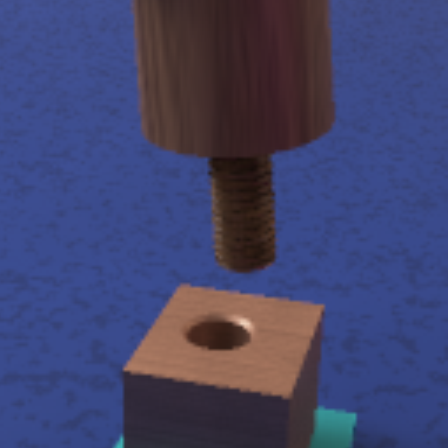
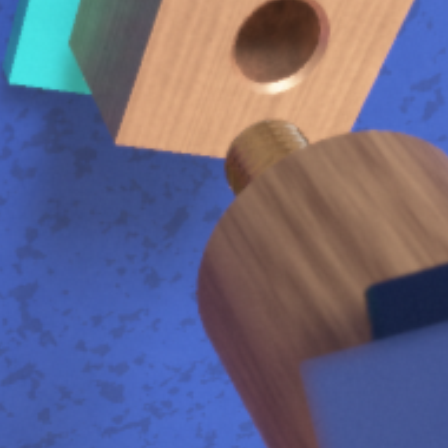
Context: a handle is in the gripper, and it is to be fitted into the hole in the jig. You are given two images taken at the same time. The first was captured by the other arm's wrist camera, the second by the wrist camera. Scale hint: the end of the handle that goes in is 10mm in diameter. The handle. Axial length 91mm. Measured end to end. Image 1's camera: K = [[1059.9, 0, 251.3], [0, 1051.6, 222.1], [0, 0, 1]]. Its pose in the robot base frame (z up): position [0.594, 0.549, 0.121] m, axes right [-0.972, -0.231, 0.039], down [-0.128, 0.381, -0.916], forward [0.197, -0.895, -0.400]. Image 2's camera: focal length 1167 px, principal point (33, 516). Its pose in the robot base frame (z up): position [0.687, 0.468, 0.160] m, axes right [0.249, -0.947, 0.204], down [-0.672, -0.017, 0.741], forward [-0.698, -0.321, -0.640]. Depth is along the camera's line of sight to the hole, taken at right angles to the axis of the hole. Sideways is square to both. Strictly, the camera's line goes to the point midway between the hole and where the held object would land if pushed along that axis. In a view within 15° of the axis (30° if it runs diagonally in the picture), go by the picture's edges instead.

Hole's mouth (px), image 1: (219, 331)
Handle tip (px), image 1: (246, 259)
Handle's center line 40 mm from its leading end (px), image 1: (231, 12)
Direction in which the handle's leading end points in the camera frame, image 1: [0.05, 0.90, 0.44]
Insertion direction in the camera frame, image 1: [-0.04, 0.92, 0.40]
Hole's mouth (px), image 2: (279, 45)
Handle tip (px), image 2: (264, 157)
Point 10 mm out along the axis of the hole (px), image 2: (308, 86)
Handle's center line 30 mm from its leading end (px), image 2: (359, 302)
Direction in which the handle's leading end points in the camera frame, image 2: [-0.17, -0.68, 0.71]
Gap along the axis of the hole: 17.5 mm
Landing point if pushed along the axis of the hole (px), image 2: (217, 81)
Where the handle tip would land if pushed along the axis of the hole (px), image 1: (242, 354)

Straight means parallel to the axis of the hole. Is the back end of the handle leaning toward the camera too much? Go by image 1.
Yes

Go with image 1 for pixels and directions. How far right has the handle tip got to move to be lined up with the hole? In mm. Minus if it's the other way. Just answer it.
-4.0

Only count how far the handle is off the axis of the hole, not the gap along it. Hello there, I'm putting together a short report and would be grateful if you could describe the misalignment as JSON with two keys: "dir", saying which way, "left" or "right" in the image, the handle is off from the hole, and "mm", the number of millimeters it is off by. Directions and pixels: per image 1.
{"dir": "right", "mm": 4.0}

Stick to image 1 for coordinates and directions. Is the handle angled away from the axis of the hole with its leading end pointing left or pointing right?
Right

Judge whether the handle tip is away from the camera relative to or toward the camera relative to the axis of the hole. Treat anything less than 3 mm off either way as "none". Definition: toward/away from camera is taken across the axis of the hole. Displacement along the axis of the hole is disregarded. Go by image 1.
Toward
